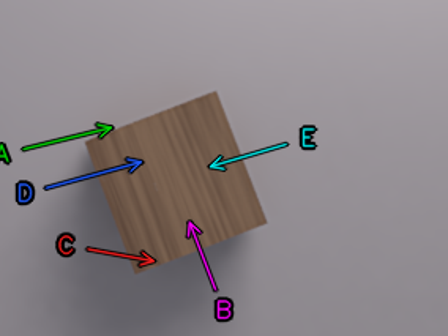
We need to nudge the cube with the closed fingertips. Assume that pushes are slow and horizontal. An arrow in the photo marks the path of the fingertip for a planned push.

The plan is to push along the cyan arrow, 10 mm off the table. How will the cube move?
It slides along with almost no turn.
